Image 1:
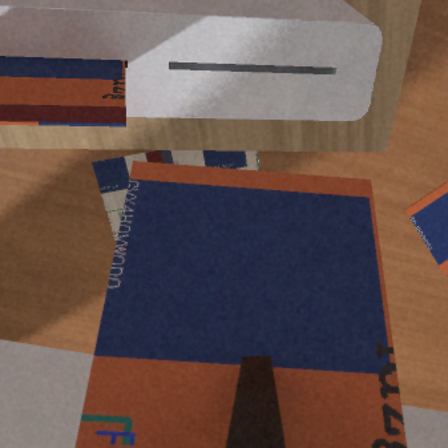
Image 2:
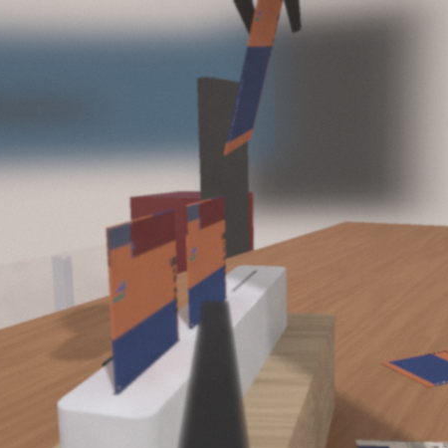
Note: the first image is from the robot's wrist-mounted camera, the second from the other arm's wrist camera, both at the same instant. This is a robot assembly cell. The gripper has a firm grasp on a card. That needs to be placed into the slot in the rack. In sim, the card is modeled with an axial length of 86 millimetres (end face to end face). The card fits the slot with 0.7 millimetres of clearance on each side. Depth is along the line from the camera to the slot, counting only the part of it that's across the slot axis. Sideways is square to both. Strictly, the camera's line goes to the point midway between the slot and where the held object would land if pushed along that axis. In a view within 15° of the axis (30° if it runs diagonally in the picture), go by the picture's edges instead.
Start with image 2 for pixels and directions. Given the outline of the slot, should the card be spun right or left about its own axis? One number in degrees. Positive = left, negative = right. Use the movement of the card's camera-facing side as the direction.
1
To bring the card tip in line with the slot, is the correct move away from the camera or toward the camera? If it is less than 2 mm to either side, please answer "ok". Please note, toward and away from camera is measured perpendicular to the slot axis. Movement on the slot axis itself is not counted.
away
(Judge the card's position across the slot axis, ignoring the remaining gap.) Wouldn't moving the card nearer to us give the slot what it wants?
No
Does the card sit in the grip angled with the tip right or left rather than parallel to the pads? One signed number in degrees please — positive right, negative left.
-30
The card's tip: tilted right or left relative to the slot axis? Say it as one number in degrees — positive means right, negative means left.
-14
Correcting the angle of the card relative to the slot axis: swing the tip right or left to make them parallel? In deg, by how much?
14° right
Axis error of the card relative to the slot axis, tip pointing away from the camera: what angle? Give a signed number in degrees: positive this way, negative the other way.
13
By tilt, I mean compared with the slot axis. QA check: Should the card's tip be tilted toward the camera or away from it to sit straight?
The tip should be tilted 13° toward the camera.
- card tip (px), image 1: (252, 171)
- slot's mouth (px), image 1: (254, 68)
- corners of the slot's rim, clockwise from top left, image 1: (169, 61), (336, 67), (335, 74), (169, 69)
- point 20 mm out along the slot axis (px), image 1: (265, 88)
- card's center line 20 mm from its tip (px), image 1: (250, 235)
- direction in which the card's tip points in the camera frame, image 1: [0.03, -0.81, 0.58]
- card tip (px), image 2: (238, 146)
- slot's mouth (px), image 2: (245, 279)
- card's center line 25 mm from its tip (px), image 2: (249, 99)
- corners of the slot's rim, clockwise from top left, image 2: (230, 290), (254, 270), (258, 270), (235, 291)
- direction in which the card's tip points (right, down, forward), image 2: [-0.19, 0.91, 0.37]
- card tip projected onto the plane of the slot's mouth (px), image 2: (241, 285)
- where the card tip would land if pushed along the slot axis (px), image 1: (213, 70)
